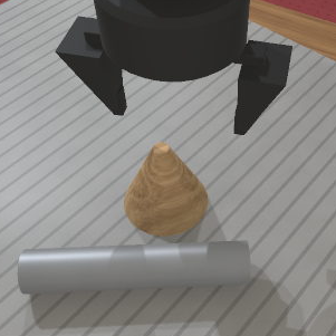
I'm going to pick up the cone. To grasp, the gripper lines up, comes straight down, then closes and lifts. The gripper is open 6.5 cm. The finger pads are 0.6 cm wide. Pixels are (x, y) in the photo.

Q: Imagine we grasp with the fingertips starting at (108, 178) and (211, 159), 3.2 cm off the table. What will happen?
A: It's held firmly, and lifts cleanly.
